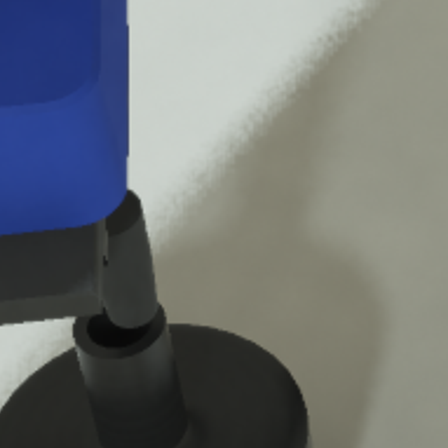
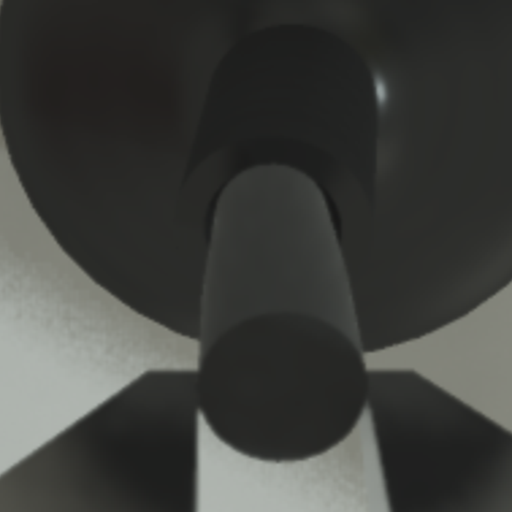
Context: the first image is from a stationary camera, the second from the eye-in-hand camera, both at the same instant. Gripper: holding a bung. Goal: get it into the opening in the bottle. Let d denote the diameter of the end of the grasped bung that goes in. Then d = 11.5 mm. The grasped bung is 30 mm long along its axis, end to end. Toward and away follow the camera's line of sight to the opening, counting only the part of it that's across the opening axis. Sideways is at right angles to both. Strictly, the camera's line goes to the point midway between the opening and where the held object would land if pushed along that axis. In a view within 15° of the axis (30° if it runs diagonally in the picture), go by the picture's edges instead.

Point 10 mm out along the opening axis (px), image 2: x=265, y=278
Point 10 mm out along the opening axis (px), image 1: x=111, y=290
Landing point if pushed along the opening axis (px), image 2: x=274, y=196
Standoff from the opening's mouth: 4 mm
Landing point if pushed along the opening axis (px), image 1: x=136, y=322
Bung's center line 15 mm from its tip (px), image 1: x=121, y=261
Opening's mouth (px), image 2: x=272, y=229
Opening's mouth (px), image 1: x=119, y=324
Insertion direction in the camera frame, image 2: [0.09, -0.42, 0.90]
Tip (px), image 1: x=133, y=308
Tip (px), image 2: x=271, y=215
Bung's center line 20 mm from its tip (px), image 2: x=278, y=322
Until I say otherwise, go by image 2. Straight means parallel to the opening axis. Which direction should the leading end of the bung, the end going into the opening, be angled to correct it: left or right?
right
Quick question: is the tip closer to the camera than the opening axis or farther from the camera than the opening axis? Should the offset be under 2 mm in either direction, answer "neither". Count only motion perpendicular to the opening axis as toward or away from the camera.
Closer
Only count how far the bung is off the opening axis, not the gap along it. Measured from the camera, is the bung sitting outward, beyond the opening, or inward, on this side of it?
Inward
